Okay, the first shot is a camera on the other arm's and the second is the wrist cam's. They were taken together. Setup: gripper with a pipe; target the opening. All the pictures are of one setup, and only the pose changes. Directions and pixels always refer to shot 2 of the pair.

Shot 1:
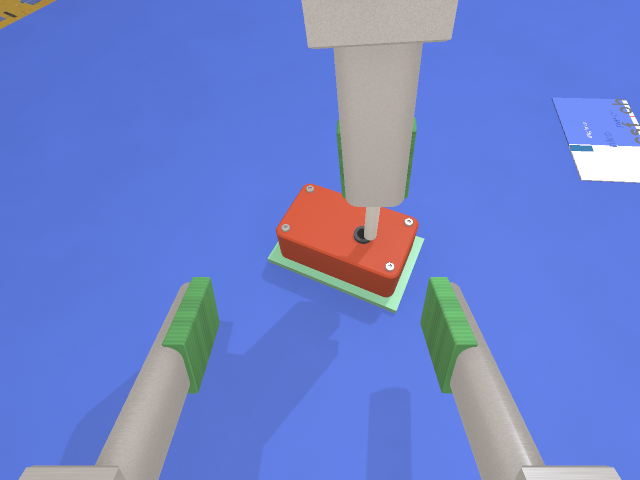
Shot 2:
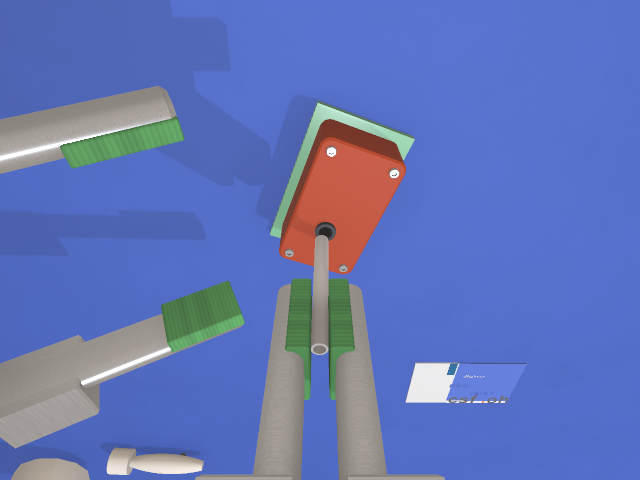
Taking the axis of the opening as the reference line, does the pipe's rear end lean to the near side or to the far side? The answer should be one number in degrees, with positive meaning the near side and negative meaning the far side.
0
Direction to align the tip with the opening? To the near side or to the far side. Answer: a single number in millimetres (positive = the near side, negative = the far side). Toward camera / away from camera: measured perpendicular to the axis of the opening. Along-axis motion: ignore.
+3
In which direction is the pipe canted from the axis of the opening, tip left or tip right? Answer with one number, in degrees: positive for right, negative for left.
+1
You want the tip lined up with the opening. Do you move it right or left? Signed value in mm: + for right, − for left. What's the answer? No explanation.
+2
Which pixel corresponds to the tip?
[321, 240]
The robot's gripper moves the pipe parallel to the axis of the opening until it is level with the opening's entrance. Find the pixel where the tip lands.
[321, 238]
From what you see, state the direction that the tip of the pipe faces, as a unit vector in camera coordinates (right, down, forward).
[0.01, -0.59, 0.81]

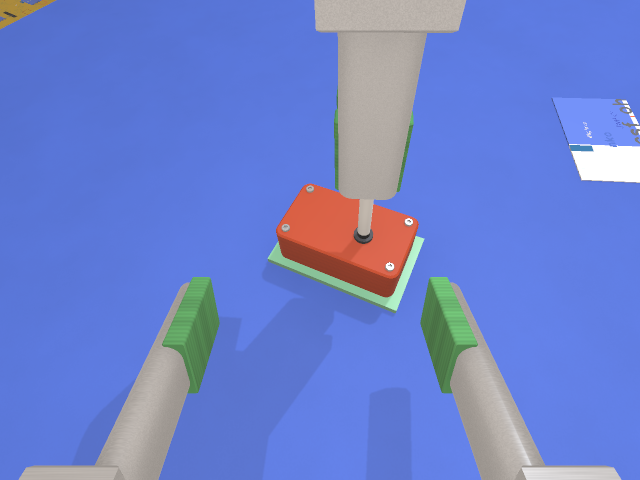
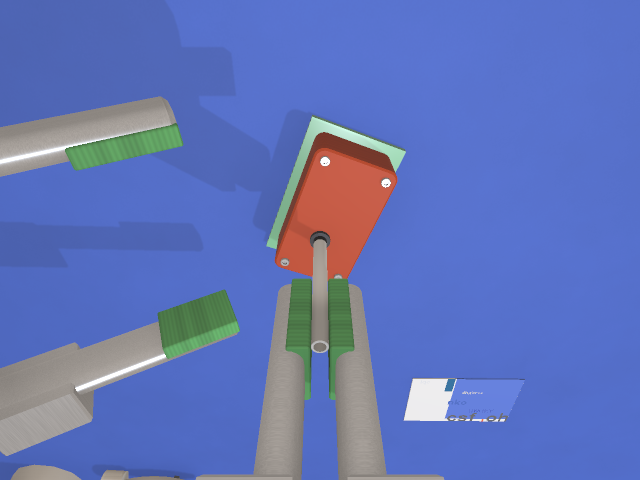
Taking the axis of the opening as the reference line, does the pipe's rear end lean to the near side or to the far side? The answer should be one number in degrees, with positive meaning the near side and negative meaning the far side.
0
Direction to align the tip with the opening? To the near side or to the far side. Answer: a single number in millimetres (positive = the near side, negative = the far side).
0
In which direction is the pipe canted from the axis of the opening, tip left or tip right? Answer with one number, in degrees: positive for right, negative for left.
0
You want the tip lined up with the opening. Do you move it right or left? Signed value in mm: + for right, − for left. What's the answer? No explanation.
0
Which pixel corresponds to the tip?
[320, 244]
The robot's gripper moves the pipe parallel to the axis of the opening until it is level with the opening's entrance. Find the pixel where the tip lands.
[320, 241]
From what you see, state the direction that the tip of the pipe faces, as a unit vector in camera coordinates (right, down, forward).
[0.00, -0.54, 0.84]

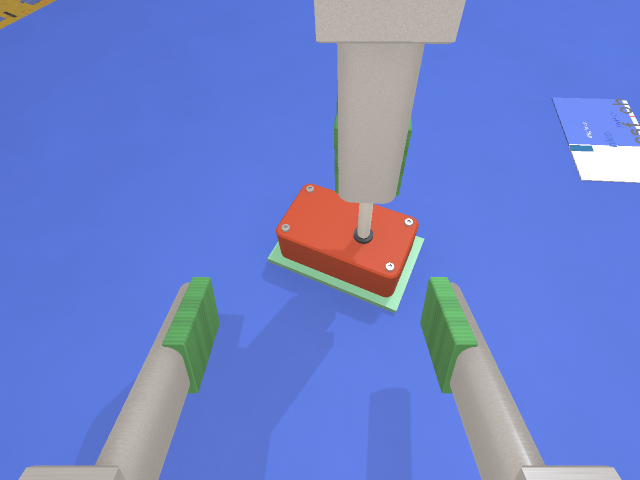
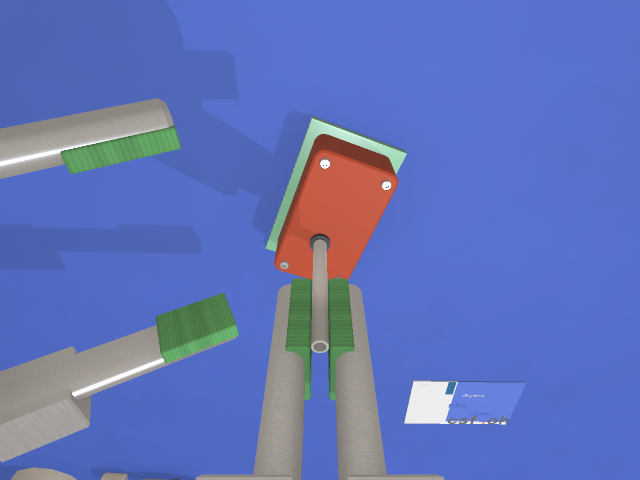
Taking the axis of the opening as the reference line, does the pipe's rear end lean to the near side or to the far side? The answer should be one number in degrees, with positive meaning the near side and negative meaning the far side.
0
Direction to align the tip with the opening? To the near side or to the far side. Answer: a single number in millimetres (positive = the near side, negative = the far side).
0
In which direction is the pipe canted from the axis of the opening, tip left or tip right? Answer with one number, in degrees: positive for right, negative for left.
0
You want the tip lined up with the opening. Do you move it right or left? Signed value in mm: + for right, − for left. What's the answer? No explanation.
0
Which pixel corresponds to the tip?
[320, 244]
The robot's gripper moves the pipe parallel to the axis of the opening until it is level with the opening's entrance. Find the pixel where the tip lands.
[320, 244]
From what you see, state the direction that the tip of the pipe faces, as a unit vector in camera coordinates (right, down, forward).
[0.00, -0.54, 0.84]

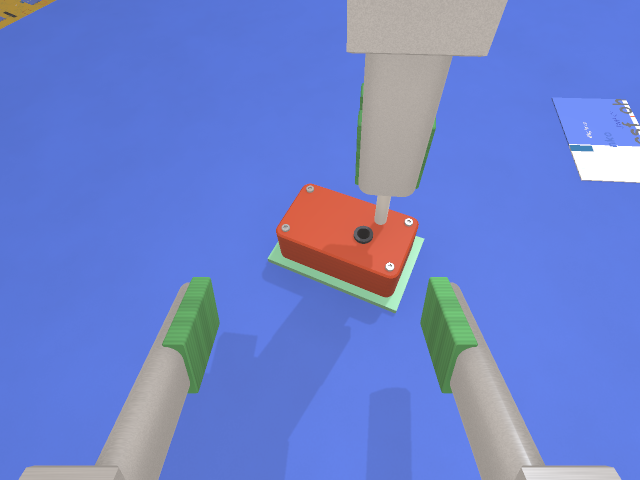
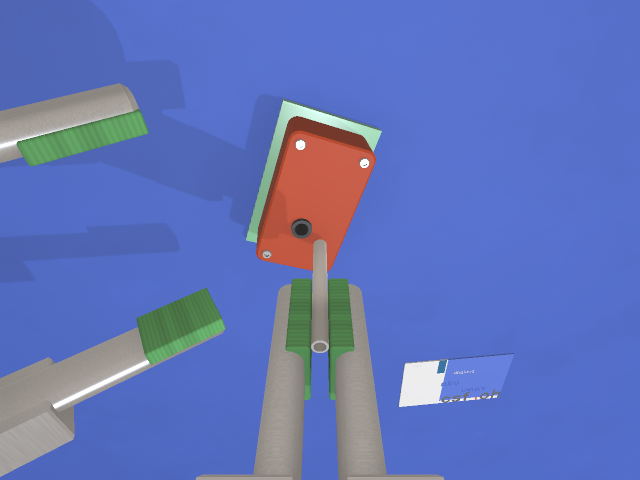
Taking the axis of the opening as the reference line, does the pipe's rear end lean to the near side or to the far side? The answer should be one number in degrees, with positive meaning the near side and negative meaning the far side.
+1
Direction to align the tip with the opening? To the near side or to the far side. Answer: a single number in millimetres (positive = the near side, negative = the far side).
+9
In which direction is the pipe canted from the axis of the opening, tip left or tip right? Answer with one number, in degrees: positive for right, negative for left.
+5
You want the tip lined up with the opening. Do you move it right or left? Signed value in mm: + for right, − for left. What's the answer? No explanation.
-8
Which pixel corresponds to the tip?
[320, 244]
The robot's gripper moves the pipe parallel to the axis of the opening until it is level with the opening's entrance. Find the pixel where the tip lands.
[319, 243]
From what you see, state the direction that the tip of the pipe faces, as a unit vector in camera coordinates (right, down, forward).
[0.00, -0.54, 0.84]
